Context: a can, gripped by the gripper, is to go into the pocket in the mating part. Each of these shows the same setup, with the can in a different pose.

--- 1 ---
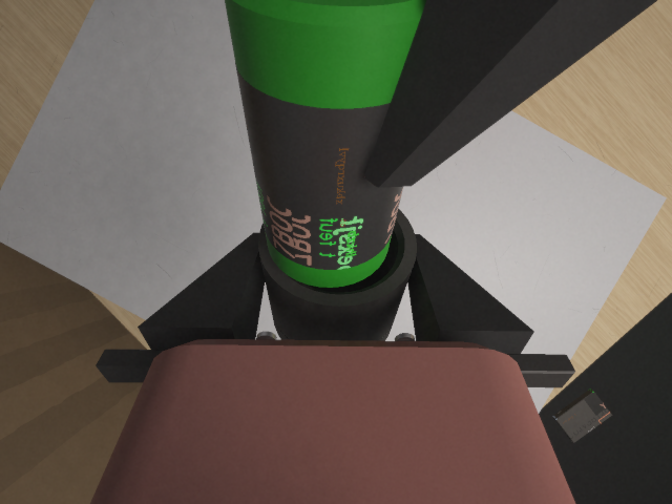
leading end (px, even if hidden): (328, 240)
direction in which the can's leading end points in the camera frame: [-0.04, 0.62, 0.78]

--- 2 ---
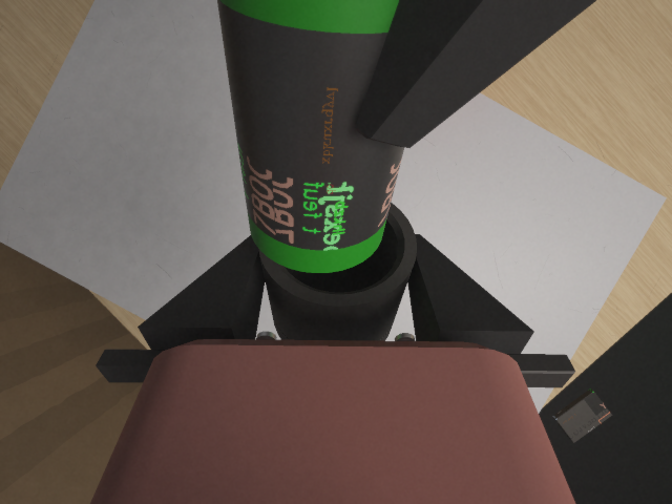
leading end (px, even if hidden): (317, 225)
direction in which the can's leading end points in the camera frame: [-0.08, 0.67, 0.74]

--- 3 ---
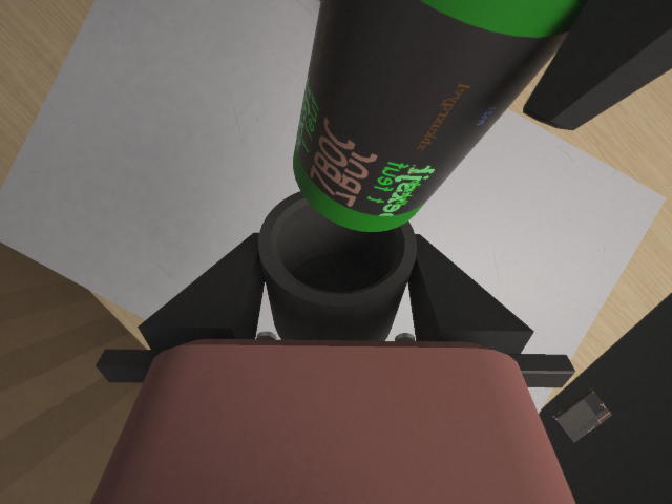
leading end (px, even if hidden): (360, 173)
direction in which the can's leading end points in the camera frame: [-0.22, 0.39, 0.89]

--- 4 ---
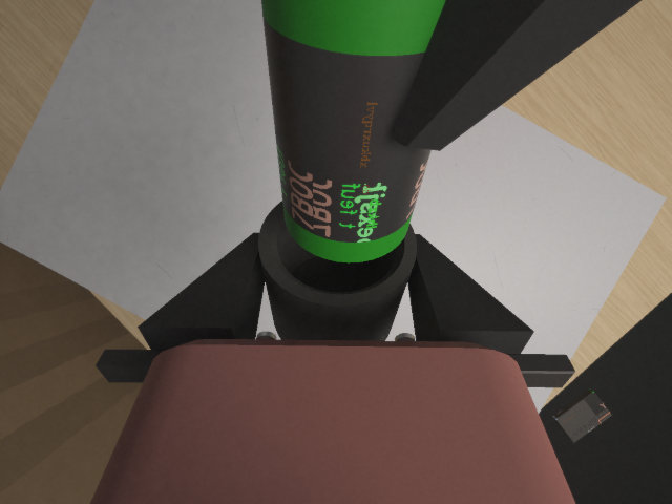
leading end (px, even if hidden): (346, 217)
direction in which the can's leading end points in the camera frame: [-0.04, 0.62, 0.78]

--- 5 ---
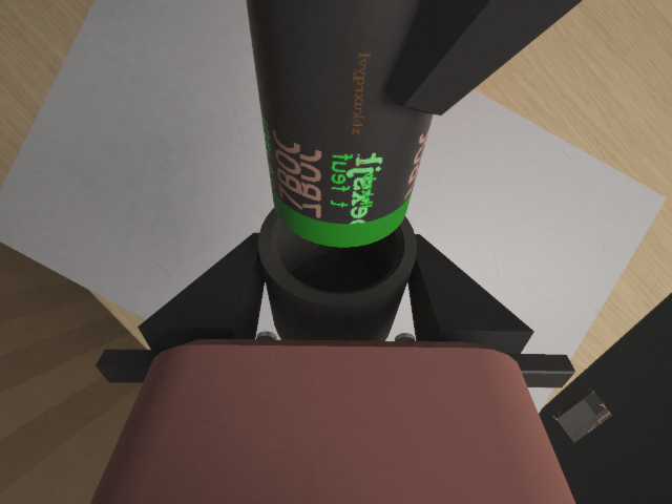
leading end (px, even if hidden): (340, 200)
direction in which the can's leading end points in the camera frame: [-0.04, 0.62, 0.78]

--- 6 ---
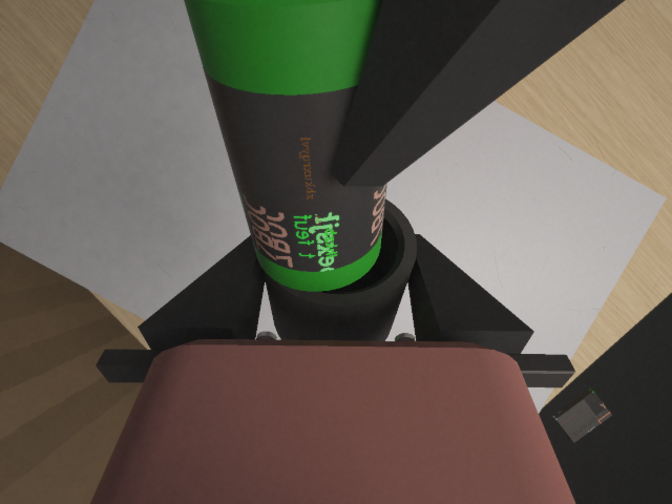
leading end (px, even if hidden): (318, 245)
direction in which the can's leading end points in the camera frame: [0.02, 0.67, 0.74]

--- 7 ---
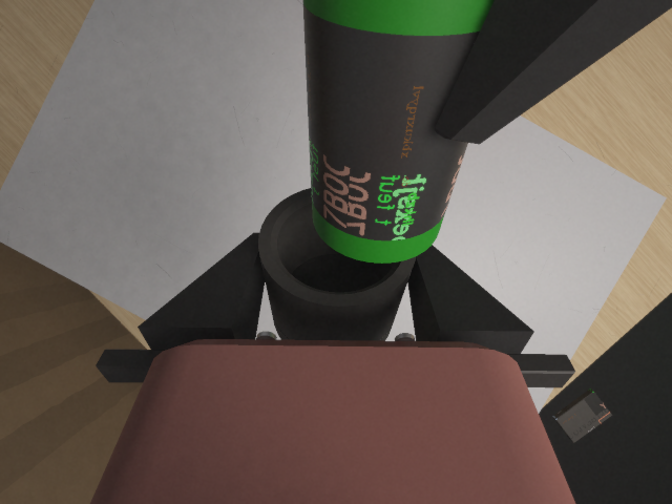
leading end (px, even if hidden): (375, 219)
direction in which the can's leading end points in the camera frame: [-0.02, 0.67, 0.74]

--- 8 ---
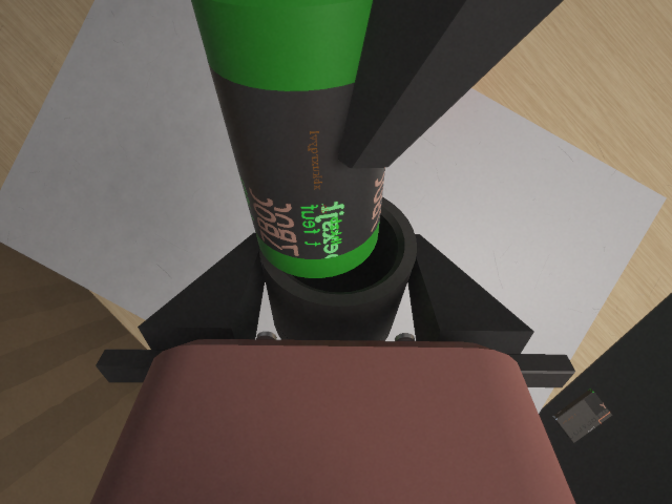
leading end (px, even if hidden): (318, 233)
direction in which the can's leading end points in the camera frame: [0.02, 0.64, 0.77]
